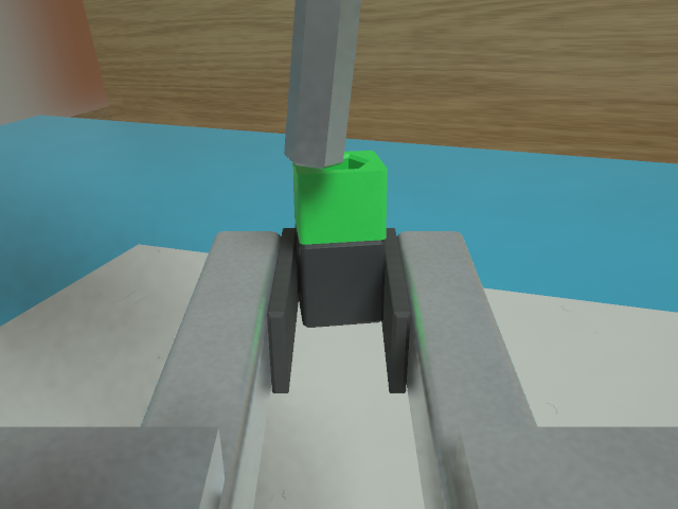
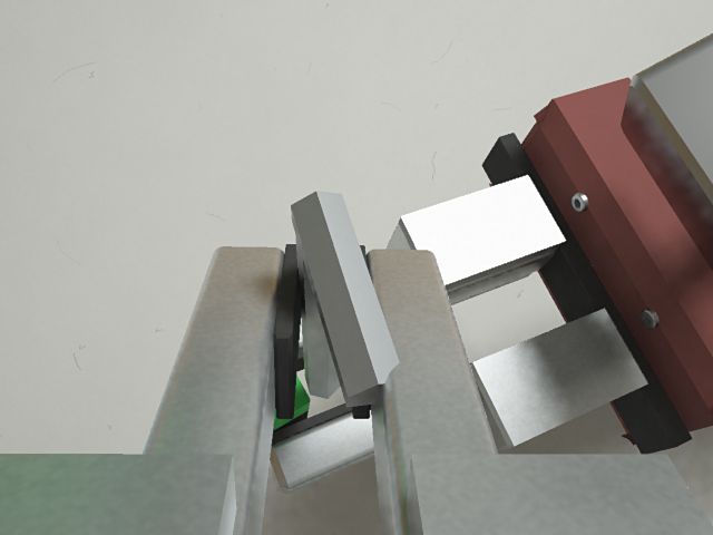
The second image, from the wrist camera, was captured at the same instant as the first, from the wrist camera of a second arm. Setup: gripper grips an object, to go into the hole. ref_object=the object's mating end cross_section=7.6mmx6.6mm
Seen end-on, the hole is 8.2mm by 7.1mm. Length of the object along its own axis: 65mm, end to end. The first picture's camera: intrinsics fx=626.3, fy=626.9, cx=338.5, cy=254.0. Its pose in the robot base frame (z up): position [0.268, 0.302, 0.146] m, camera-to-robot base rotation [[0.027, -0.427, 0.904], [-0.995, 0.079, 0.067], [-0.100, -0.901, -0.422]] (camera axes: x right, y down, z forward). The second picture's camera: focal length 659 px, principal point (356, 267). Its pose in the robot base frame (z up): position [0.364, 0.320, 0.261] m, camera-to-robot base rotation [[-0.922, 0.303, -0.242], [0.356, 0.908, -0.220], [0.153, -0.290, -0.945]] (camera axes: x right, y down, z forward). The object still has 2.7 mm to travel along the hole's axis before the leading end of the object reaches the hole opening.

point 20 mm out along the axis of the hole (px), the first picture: (336, 11)
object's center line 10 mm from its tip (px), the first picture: (320, 80)
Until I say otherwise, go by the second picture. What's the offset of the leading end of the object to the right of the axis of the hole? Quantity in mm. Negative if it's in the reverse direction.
+10.1
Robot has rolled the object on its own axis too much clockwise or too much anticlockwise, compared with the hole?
clockwise
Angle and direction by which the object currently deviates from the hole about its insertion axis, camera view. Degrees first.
15° clockwise
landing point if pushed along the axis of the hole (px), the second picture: (322, 385)
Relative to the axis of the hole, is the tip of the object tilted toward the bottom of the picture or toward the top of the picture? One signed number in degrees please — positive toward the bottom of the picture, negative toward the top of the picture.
+6
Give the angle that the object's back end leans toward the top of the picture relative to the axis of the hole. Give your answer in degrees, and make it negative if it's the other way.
+6
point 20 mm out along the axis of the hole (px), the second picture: (271, 367)
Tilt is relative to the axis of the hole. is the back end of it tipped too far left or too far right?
left
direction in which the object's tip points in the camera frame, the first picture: [-0.11, 0.91, 0.40]
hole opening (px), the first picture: (337, 161)
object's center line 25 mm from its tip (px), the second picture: (323, 338)
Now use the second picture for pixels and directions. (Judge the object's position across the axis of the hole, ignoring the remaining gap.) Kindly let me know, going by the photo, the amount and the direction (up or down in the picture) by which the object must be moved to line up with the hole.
Down, 1.0 mm
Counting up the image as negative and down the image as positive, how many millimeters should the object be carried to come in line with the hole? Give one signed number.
+1.0 mm
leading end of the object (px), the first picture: (313, 161)
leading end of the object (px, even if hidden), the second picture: (322, 382)
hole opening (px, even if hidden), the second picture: (273, 388)
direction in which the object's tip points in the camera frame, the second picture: [-0.05, 0.46, 0.89]
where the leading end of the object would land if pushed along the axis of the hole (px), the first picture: (313, 181)
